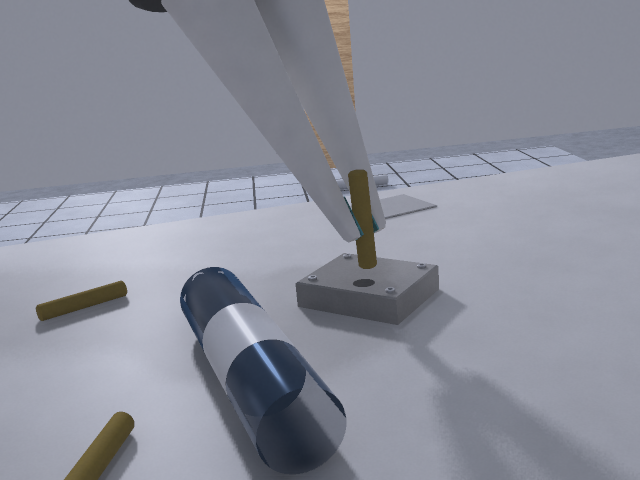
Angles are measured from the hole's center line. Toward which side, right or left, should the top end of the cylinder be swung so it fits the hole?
right
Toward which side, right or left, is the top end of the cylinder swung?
left
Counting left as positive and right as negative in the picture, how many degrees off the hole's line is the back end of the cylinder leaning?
2°
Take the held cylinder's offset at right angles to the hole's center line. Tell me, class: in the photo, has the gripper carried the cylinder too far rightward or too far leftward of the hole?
It has carried it too far rightward.
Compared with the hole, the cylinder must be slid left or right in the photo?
Left
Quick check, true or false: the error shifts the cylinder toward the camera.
True
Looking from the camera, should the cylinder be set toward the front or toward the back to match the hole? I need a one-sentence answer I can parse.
It should be set toward the back.
